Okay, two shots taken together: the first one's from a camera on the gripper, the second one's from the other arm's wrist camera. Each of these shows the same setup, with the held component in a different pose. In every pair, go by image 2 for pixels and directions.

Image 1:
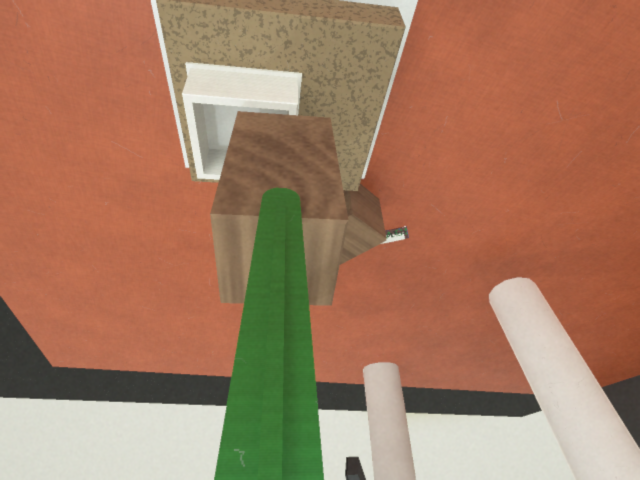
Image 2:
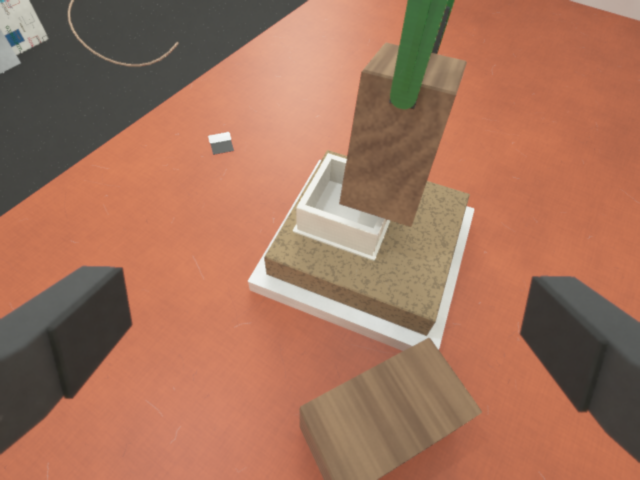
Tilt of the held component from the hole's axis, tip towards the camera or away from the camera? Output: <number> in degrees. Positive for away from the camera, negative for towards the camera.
-11
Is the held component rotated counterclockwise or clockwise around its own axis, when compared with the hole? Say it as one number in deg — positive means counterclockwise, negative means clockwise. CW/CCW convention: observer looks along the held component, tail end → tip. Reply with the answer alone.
+1
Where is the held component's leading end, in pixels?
[383, 195]
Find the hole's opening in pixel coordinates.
[351, 191]

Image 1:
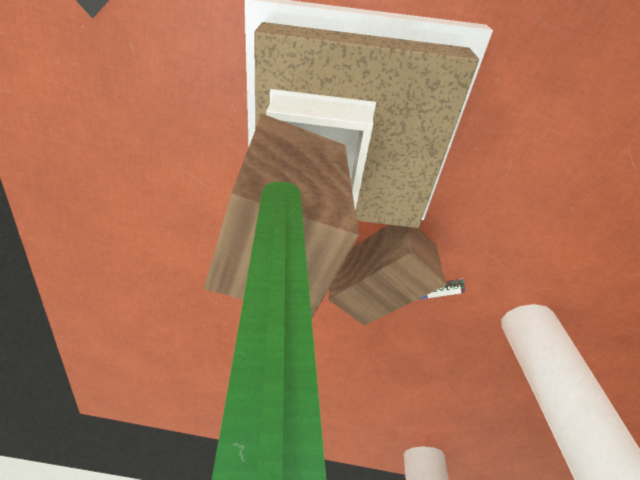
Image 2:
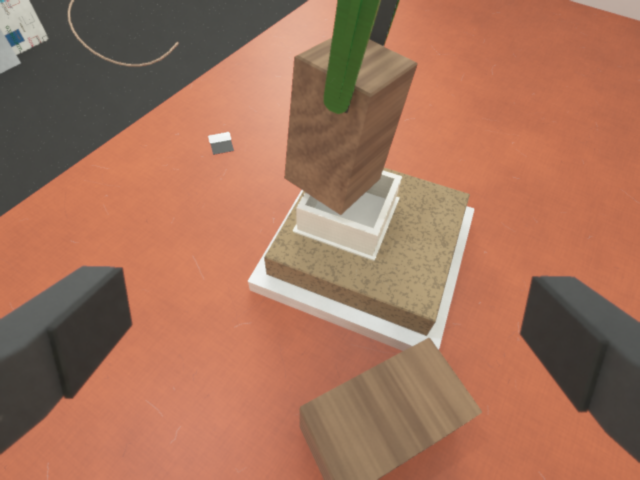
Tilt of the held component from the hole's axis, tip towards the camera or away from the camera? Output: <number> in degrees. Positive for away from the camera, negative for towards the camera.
-4
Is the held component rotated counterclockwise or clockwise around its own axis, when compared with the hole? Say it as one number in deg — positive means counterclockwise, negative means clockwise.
-16
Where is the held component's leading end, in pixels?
[332, 179]
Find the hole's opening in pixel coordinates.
[351, 191]

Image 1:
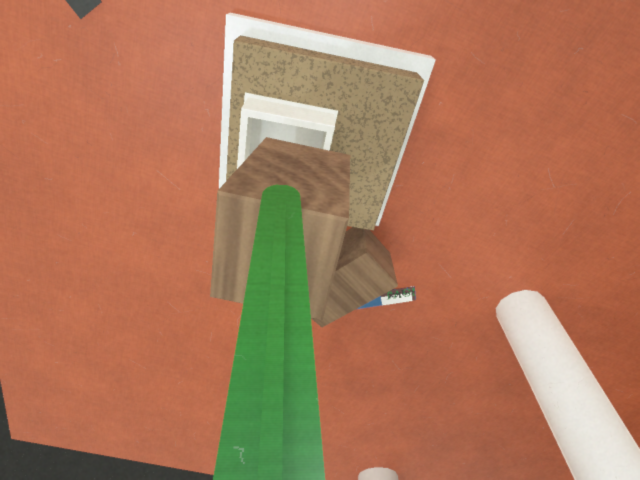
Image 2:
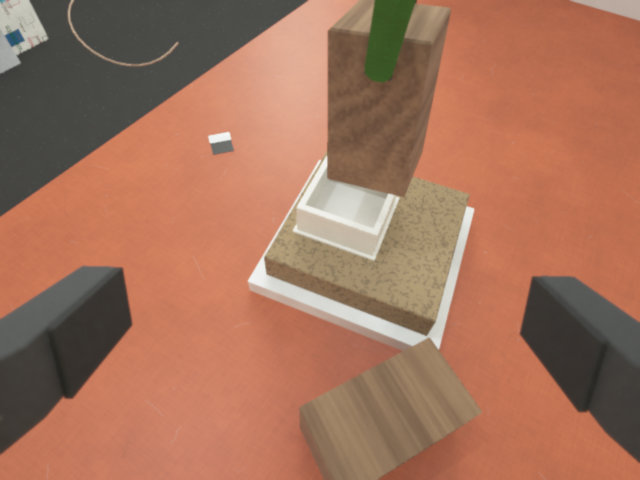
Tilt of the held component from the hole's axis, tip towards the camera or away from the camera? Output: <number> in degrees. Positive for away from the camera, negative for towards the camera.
-8
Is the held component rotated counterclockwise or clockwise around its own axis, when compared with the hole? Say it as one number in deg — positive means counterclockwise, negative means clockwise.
0
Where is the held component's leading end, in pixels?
[376, 166]
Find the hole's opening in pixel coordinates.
[351, 191]

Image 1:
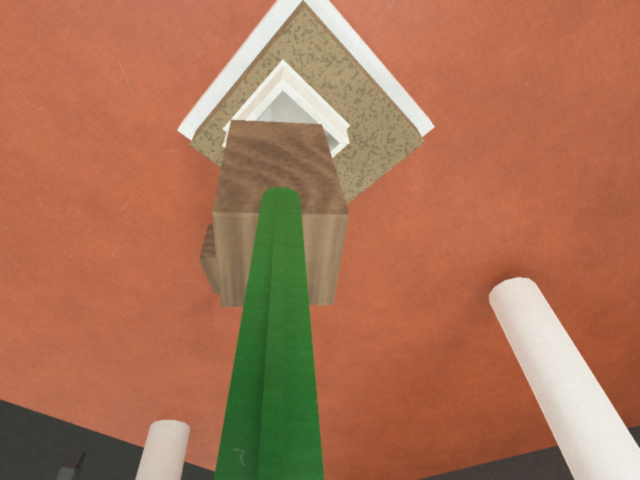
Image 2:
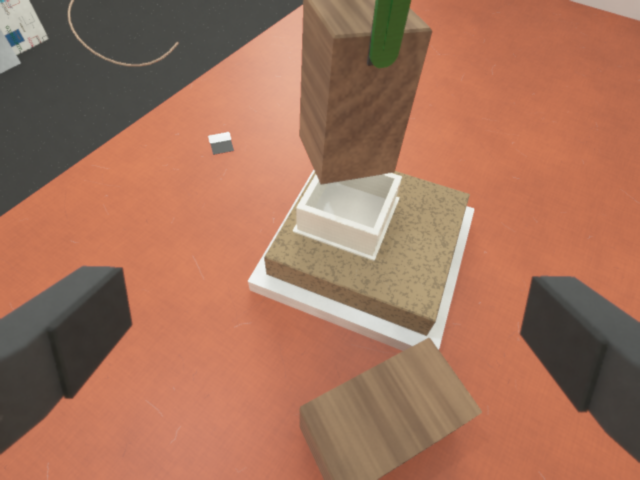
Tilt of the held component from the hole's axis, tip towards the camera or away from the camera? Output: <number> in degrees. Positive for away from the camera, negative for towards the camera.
-4
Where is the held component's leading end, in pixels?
[345, 154]
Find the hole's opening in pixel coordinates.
[351, 191]

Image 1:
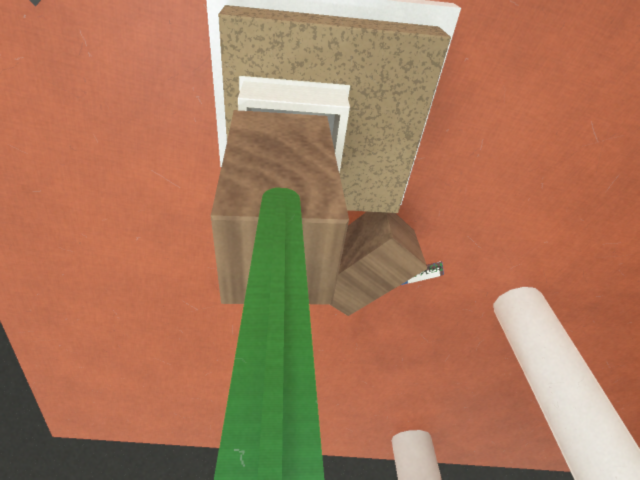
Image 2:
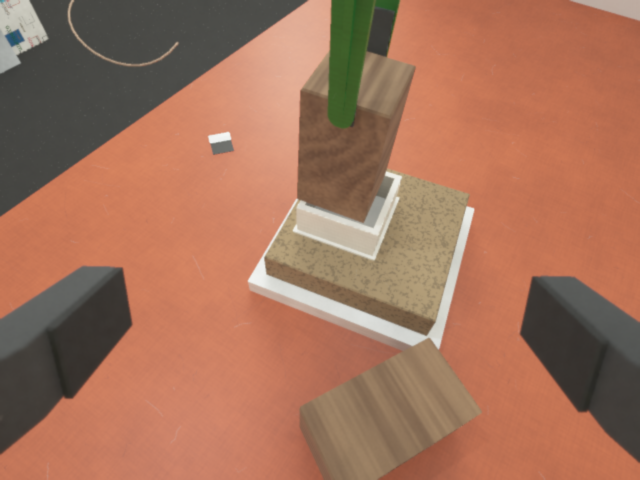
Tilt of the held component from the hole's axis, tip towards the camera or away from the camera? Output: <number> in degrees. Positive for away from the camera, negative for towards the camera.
+1
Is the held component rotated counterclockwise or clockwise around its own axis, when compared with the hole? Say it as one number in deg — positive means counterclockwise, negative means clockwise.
0
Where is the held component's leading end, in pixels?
[342, 187]
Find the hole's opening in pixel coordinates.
[351, 191]

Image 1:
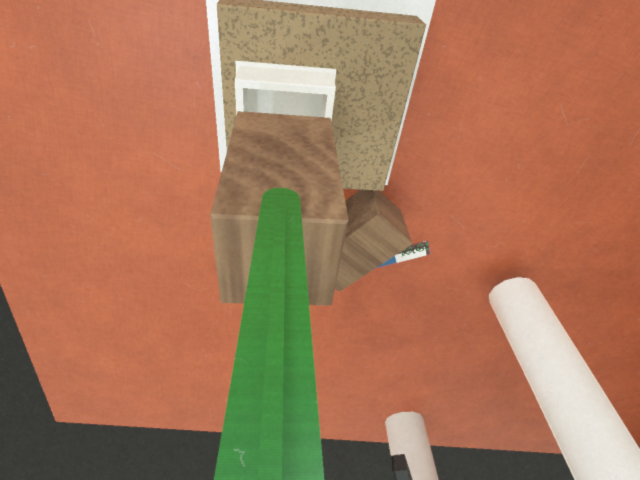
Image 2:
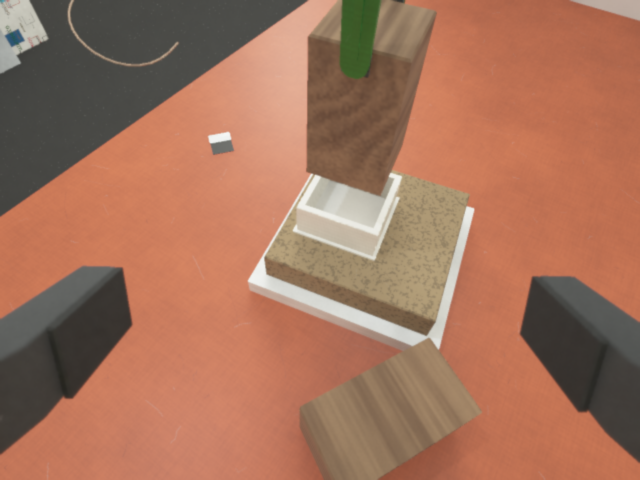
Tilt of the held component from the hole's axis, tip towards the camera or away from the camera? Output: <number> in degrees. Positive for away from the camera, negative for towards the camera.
0
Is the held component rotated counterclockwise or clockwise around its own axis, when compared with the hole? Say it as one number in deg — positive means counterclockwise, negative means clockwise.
0
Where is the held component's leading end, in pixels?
[355, 159]
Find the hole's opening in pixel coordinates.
[351, 191]
